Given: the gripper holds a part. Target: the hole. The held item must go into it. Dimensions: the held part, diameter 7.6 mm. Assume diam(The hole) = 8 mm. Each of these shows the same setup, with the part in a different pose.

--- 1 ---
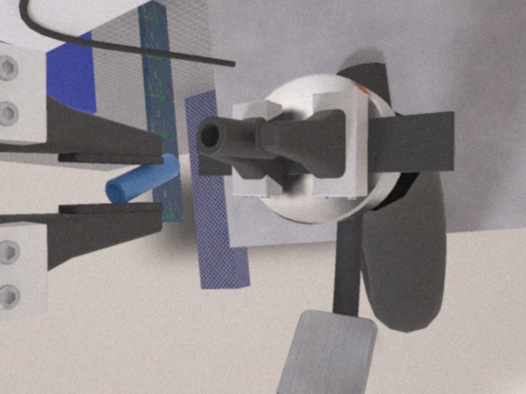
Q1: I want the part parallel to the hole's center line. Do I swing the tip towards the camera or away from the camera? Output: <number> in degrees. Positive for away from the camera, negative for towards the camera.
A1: -10
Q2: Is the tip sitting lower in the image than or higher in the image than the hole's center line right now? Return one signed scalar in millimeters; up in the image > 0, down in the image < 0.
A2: -10.4
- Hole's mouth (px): [209, 135]
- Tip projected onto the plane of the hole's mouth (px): [204, 166]
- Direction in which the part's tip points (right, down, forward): [0.60, -0.34, 0.73]
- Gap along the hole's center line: 15.9 mm

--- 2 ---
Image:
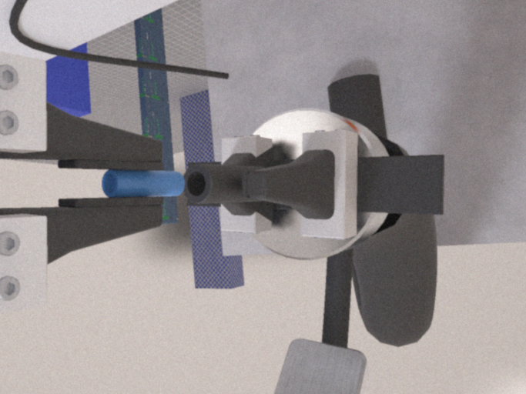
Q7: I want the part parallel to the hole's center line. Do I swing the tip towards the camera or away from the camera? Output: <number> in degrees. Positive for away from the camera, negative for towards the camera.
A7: 0
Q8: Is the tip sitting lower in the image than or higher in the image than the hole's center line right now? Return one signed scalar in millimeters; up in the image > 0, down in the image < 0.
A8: 0.1
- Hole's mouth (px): [196, 183]
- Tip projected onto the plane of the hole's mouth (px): [196, 183]
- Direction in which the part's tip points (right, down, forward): [0.72, -0.02, 0.69]
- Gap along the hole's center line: 9.5 mm
